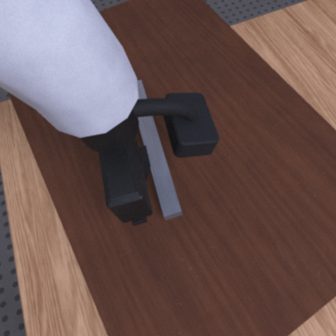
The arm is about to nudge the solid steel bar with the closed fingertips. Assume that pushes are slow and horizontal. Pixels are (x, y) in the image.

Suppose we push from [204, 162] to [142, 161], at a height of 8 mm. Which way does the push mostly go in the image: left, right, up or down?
left

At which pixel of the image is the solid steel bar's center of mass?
[152, 142]

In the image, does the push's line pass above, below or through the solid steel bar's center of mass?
Below it

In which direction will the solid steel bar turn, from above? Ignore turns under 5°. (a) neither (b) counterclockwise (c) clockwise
c
